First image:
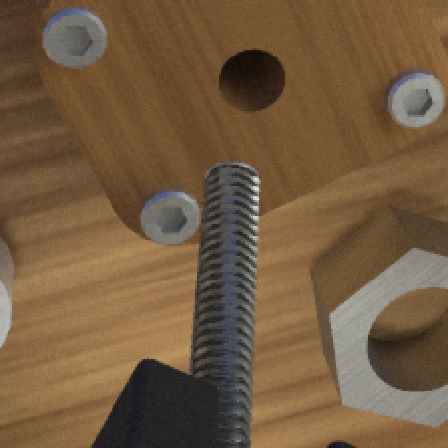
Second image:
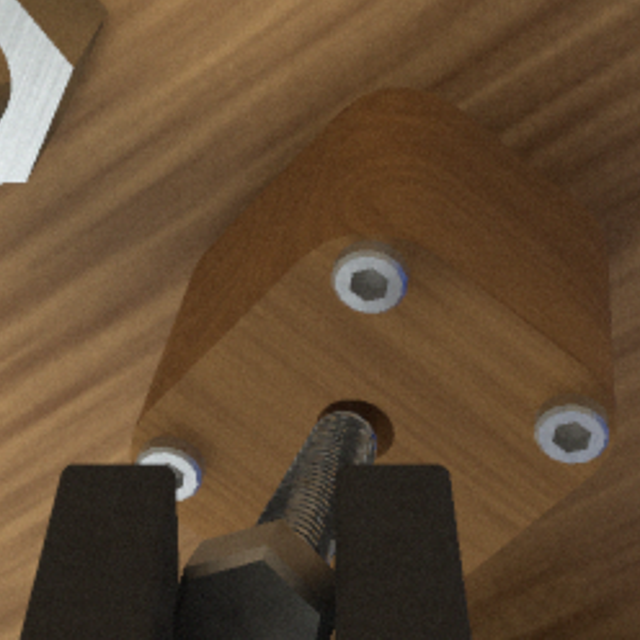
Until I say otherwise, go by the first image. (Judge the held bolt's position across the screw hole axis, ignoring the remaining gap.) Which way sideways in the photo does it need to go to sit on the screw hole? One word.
right
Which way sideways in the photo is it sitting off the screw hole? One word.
left
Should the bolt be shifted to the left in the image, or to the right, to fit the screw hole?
It should be shifted to the right.
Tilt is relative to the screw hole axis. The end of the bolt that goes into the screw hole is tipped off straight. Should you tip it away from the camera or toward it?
away
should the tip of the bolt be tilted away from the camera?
yes
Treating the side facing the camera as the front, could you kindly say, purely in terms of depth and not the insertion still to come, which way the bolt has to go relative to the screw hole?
Toward the front
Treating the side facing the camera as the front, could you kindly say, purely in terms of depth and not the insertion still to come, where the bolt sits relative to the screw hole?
Behind it
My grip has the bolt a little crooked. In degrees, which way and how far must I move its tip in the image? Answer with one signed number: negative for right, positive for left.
17°
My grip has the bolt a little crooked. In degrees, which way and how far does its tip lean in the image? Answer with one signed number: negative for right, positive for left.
-17°
